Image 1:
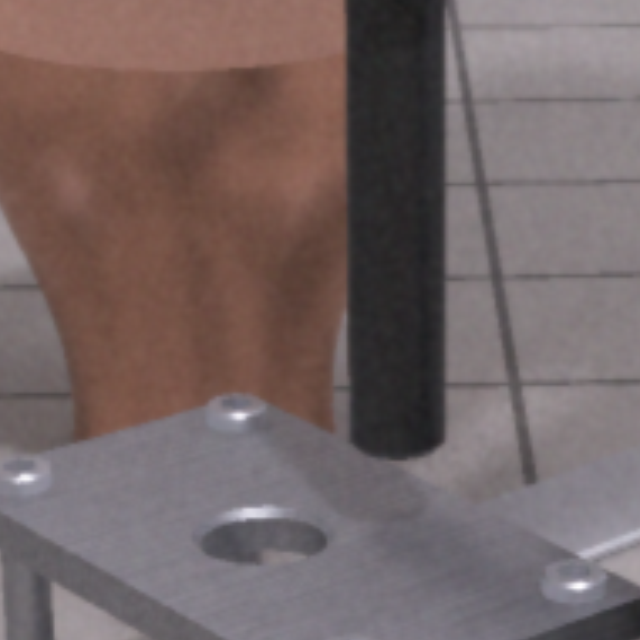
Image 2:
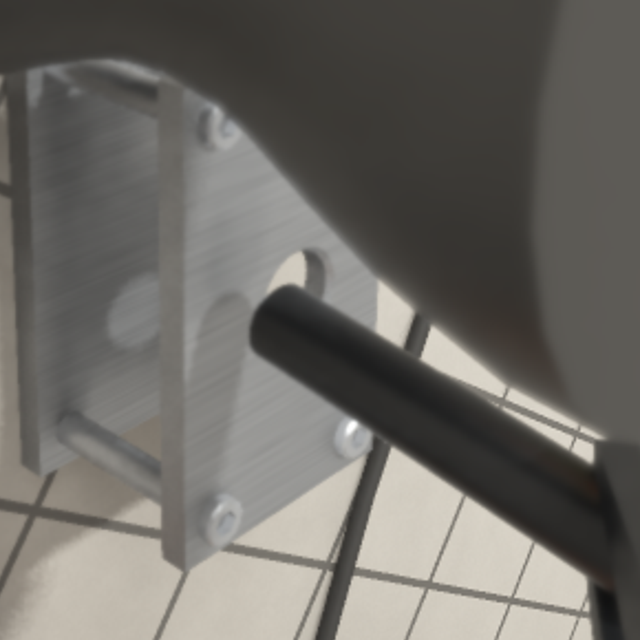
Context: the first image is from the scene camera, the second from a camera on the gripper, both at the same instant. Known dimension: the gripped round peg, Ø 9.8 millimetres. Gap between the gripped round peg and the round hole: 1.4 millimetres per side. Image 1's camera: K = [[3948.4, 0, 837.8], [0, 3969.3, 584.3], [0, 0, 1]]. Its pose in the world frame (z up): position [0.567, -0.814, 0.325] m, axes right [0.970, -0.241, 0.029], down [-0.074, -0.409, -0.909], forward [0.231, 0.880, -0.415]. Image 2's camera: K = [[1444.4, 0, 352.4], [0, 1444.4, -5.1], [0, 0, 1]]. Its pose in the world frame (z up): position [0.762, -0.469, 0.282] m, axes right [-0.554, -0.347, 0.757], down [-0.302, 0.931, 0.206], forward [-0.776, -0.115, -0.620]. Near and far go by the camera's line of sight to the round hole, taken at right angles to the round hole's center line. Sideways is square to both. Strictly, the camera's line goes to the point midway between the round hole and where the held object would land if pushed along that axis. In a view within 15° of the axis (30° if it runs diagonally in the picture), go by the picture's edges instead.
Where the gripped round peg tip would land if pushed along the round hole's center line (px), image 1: [399, 517]
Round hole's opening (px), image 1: [263, 535]
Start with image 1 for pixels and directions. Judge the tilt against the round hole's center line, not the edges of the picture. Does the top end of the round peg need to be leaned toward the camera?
Yes
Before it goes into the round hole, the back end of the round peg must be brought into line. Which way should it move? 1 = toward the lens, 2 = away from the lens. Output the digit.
1
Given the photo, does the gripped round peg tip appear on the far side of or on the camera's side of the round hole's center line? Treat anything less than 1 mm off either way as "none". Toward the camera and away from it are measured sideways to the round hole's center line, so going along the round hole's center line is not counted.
Far side
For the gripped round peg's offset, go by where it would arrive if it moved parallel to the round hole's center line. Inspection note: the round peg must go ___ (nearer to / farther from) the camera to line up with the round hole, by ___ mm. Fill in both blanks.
Nearer to, 4 mm
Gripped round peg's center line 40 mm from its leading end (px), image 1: [395, 51]
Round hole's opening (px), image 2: [299, 297]
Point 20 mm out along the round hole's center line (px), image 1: [257, 347]
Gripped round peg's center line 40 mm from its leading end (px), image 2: [526, 479]
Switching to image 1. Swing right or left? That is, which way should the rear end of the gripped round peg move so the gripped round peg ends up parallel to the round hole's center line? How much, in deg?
Left, 1°
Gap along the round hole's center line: 8 mm
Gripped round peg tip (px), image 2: [273, 317]
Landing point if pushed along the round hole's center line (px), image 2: [230, 296]
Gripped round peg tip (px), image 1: [397, 448]
